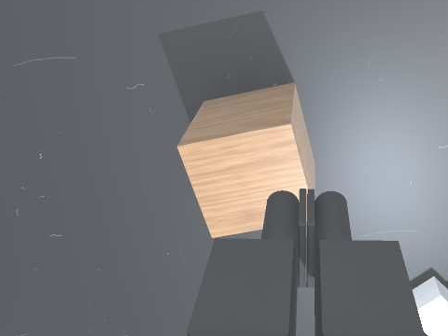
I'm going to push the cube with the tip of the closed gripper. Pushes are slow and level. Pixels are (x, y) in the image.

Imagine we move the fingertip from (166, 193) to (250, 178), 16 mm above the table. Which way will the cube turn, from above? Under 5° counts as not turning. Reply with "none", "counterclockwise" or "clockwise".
counterclockwise

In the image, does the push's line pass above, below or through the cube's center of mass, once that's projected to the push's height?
Below it

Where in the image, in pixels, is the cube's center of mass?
(255, 155)

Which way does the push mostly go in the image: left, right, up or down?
right
